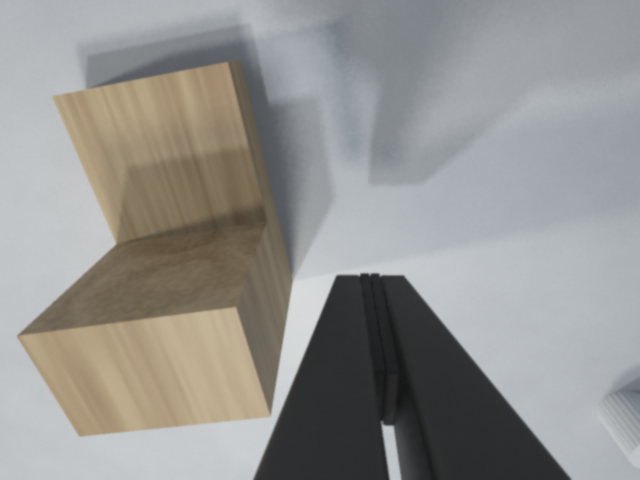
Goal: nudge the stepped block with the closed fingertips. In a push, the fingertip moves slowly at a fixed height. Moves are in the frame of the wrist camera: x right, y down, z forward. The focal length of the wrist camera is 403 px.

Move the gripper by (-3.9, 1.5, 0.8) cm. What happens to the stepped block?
It slides, and turns clockwise by about 25° (seen from above).

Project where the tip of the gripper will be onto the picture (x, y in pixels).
(233, 341)

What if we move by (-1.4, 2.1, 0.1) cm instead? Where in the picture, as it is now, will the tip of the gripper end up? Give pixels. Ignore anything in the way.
(317, 372)

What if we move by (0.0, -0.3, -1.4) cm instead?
(375, 291)

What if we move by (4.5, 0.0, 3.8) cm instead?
(478, 280)

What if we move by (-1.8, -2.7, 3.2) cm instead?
(306, 204)

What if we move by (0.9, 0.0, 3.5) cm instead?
(381, 281)

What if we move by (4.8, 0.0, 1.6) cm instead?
(517, 288)
